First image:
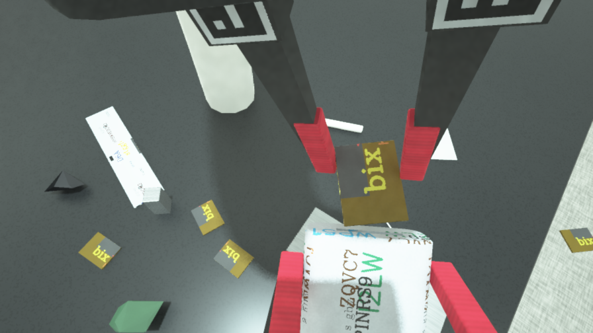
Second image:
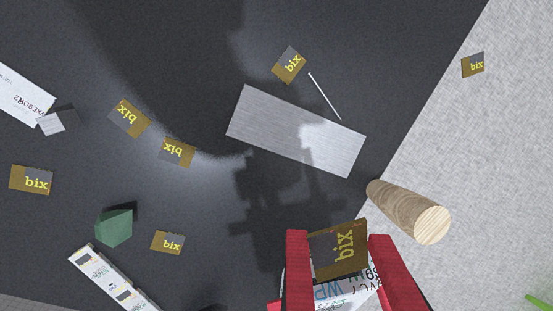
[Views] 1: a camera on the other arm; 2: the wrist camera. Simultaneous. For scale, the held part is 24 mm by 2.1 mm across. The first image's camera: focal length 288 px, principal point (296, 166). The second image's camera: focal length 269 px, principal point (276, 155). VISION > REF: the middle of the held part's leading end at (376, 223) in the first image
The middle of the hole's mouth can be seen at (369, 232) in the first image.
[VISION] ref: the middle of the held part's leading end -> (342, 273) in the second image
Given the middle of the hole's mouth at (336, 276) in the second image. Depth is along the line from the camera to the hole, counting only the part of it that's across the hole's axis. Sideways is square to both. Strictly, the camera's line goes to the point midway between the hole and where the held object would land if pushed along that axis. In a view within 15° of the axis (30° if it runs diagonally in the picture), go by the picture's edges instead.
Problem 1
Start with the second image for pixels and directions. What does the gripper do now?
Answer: Swing the held part's rear end 18.6° to the right and 2.9° nearer to the camera, pivoting on its leading end. Move the held part 1.4 mm to the left and 1.5 mm nearer to the camera. Then guide it straight in.

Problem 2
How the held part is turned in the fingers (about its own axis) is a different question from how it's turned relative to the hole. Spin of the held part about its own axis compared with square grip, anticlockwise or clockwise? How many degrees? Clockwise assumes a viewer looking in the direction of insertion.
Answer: Anticlockwise, 13.5°
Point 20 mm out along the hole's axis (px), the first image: (373, 179)
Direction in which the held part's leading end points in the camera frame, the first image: [0.09, 0.96, -0.25]
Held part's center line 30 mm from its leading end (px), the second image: (336, 230)
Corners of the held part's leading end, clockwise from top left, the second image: (315, 279), (366, 263), (368, 267), (317, 283)
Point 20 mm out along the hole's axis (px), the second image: (345, 260)
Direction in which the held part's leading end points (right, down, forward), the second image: [0.21, 0.80, 0.56]
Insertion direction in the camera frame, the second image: [-0.02, 0.66, 0.75]
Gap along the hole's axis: 3.4 mm
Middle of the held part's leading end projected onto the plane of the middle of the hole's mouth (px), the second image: (340, 276)
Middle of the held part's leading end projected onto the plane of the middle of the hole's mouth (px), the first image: (375, 232)

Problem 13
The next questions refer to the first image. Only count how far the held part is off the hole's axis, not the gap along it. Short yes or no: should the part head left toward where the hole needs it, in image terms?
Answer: Yes

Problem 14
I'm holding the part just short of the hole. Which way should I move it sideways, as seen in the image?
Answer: Left.

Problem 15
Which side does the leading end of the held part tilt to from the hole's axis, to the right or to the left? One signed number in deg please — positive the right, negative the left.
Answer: 13.0

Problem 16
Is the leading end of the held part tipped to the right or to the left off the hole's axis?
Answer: Right
